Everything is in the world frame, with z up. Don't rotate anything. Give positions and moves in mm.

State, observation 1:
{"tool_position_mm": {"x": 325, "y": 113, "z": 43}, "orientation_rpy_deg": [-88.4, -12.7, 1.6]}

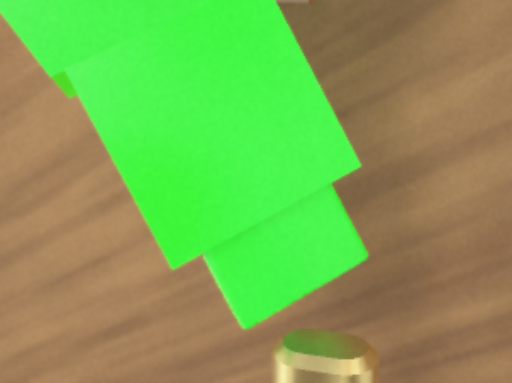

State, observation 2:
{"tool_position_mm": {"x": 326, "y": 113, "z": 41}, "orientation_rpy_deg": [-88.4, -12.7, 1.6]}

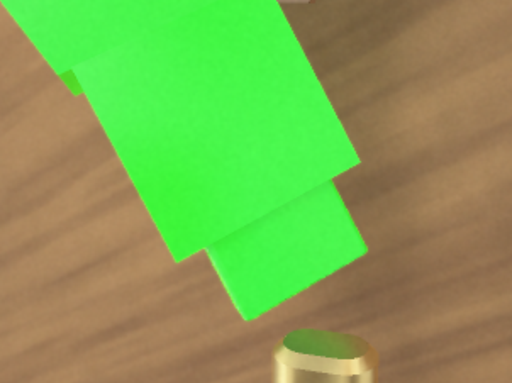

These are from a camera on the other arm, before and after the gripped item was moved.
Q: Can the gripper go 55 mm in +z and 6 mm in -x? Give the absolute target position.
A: {"x": 320, "y": 113, "z": 96}
